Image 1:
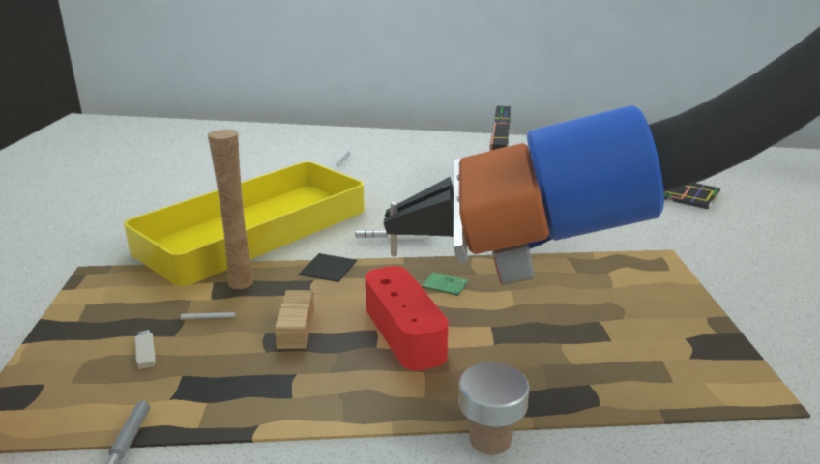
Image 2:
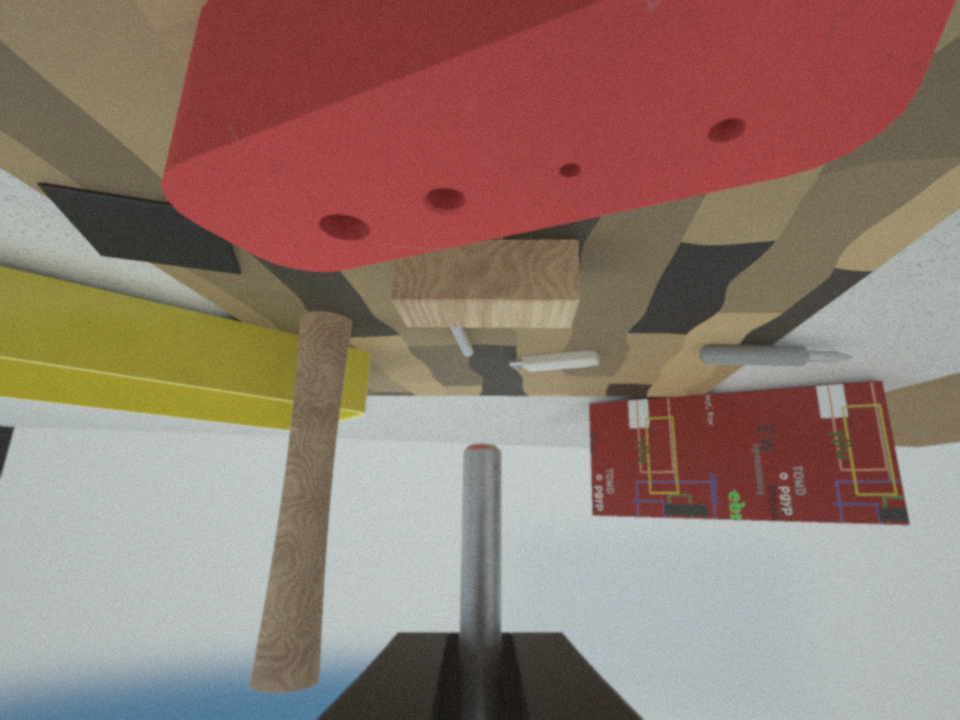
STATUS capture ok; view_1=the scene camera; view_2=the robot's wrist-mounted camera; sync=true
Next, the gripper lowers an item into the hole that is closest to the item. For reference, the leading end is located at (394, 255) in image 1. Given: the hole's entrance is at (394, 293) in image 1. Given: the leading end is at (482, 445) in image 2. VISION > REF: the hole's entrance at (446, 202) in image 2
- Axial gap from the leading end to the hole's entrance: 34.9 mm
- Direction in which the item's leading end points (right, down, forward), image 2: [0.01, -0.96, 0.28]
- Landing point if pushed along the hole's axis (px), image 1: (394, 298)
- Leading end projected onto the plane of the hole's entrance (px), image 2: (488, 201)
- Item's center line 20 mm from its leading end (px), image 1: (394, 230)

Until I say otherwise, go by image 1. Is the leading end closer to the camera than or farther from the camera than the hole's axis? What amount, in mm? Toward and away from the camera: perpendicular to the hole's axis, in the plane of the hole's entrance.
6.2 mm closer

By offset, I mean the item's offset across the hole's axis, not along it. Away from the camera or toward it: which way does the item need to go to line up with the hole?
away
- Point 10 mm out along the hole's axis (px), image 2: (442, 265)
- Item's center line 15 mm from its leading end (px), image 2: (481, 573)

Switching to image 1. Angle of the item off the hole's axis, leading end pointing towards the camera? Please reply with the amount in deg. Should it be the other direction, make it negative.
-1
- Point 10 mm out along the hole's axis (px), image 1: (394, 282)

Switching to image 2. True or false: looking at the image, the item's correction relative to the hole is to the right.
False

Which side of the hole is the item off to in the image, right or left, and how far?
Right, 6.1 mm
